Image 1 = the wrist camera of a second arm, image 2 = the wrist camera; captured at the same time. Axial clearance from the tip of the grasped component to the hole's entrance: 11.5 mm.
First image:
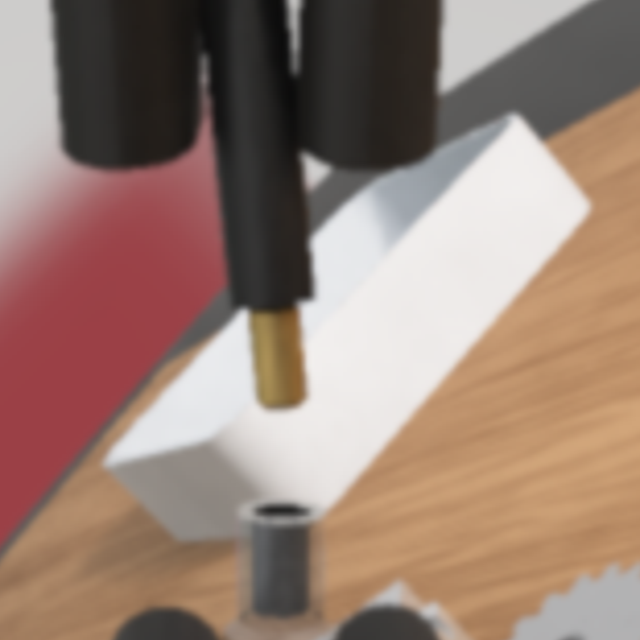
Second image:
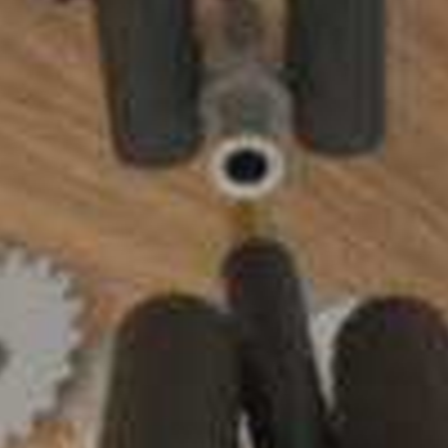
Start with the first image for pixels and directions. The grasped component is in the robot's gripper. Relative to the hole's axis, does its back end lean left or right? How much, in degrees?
6° left
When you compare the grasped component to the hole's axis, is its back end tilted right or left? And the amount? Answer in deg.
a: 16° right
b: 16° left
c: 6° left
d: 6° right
c
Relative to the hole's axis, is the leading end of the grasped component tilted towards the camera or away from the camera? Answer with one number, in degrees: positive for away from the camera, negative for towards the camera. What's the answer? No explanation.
0
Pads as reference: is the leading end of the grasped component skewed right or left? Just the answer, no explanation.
right
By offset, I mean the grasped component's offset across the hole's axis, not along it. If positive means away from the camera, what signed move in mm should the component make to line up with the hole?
+1.3 mm
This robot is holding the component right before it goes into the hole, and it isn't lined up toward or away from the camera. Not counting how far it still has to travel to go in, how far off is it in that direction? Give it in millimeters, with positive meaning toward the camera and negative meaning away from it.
+1.3 mm
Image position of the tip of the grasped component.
[283, 407]
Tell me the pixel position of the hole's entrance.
[281, 511]
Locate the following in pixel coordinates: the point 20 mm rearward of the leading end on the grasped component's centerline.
[264, 215]
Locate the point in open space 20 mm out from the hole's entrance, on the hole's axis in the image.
[283, 324]
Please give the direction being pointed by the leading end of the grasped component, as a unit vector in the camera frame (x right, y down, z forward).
[0.09, 0.92, 0.38]
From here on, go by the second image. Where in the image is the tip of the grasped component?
[247, 212]
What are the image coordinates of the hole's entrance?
[246, 167]
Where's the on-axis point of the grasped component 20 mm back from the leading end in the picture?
[267, 319]
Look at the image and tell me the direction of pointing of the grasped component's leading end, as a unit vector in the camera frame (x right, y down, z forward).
[-0.15, -0.71, 0.69]
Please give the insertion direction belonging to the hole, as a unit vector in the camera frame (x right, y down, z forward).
[-0.04, -0.71, 0.71]
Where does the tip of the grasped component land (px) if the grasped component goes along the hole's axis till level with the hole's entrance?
[246, 159]
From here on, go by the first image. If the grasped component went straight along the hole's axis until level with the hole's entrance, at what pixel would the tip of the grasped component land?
[282, 514]
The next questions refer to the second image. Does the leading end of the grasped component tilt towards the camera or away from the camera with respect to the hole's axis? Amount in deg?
0°
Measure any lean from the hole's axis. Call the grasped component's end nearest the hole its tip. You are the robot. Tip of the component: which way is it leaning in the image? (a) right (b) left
b
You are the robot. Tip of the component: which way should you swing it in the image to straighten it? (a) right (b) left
a
